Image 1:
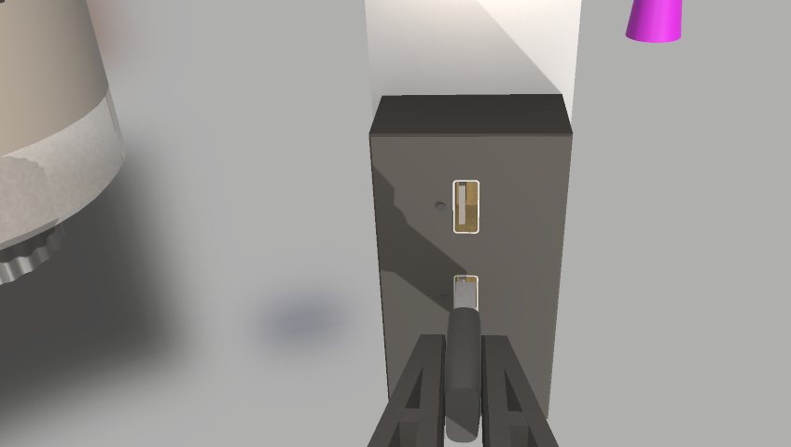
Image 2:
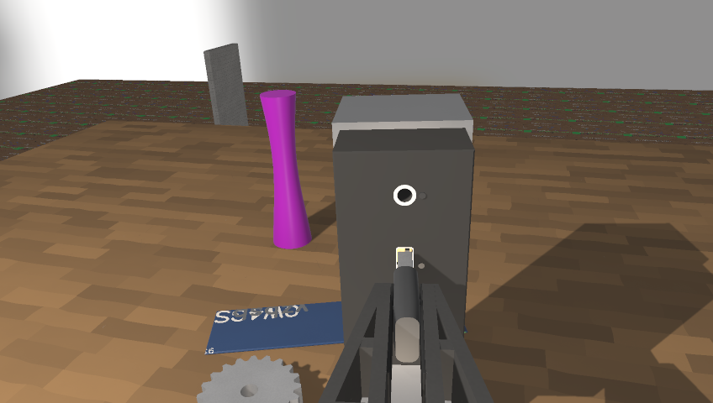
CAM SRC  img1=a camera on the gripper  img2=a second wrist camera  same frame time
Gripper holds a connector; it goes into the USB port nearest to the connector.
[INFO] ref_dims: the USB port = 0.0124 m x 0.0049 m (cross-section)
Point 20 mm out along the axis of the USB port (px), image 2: (406, 302)
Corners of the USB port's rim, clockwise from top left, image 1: (455, 276), (476, 276), (476, 319), (455, 319)
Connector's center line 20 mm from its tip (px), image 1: (463, 361)
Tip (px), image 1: (465, 302)
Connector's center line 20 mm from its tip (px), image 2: (406, 305)
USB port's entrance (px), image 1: (465, 298)
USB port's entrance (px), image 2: (404, 265)
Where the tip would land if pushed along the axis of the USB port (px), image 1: (465, 298)
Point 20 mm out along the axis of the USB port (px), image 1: (463, 356)
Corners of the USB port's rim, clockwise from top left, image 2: (396, 248), (412, 248), (412, 281), (397, 281)
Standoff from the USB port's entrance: 2 mm
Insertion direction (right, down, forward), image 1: [0.11, -0.51, 0.85]
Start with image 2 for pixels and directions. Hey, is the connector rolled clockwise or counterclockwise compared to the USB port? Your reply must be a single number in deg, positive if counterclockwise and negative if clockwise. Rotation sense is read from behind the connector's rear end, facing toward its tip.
0
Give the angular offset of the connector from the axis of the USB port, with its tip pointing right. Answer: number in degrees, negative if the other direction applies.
0
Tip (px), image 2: (404, 267)
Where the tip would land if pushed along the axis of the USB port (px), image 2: (404, 265)
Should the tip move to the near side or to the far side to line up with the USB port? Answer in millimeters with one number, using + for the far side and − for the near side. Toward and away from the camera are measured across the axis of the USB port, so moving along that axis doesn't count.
0
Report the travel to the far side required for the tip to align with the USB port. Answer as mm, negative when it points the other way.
0
